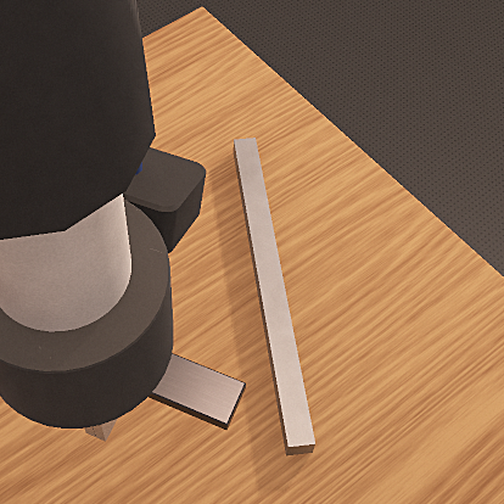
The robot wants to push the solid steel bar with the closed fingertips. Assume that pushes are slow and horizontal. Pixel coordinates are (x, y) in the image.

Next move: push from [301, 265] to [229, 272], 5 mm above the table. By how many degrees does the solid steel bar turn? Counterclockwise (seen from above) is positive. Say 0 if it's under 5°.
19

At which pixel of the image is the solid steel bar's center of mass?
[269, 280]
